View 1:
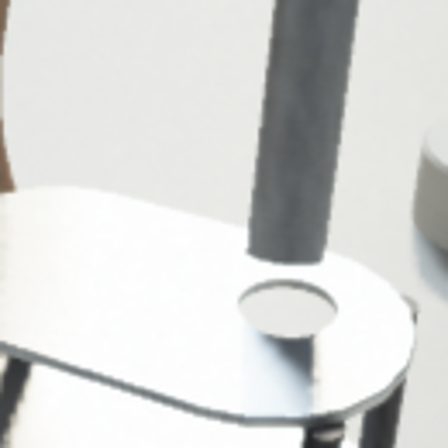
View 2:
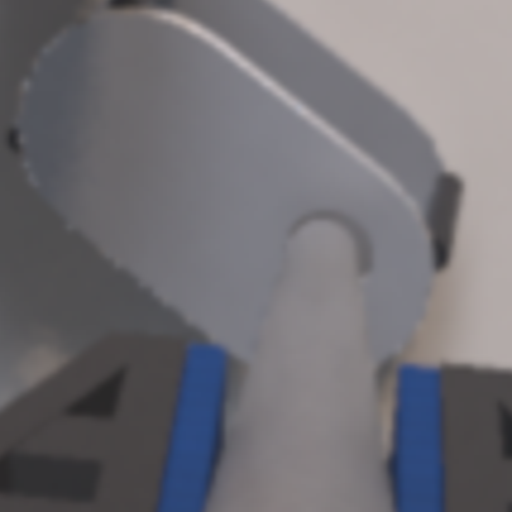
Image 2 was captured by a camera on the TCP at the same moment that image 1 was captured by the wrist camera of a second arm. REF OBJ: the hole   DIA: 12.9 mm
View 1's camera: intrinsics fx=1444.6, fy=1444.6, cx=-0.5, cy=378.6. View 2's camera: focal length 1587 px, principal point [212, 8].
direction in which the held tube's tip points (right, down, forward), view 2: [0.08, 0.05, 1.00]
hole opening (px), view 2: [329, 252]
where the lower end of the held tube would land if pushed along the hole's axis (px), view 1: [280, 296]
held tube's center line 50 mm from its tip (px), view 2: [317, 301]
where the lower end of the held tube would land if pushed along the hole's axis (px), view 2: [327, 238]
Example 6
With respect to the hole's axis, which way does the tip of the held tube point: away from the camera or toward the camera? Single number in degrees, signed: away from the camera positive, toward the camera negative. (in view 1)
-19
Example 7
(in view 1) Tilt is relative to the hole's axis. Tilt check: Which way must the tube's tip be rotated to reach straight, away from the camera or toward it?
The tip must be rotated 19° away from the camera.
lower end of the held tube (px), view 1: [284, 256]
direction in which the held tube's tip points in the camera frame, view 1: [-0.05, 0.94, 0.35]
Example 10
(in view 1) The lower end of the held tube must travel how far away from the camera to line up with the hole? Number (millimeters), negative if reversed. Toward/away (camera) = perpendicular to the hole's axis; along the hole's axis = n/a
-2
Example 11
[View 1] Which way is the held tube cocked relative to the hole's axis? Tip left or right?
left
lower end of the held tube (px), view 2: [321, 255]
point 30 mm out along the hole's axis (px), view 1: [308, 95]
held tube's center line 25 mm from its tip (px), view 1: [309, 55]
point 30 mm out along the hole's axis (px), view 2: [295, 345]
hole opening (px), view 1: [287, 306]
